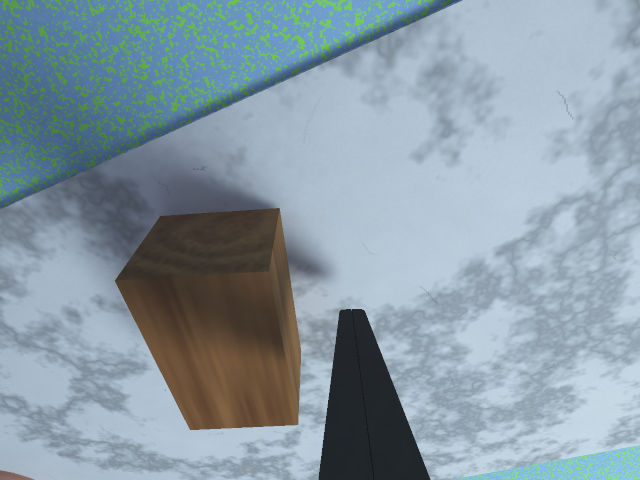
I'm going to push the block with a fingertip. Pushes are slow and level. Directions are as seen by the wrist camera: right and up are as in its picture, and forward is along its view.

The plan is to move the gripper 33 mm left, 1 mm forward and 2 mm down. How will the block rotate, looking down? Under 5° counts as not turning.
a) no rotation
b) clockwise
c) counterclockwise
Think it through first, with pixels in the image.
The push goes from [351, 313] to [258, 317].
In the image, it goes mostly left.
The center of mass is at [232, 325]. Projected to the push's height, it's at [234, 318].
The push's line passes through the center of mass.
Pushing left, through the center of mass, slides it with almost no turn.
Answer: a

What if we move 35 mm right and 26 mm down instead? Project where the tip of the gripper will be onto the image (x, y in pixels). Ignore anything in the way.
[450, 388]

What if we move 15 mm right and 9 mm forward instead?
[389, 308]
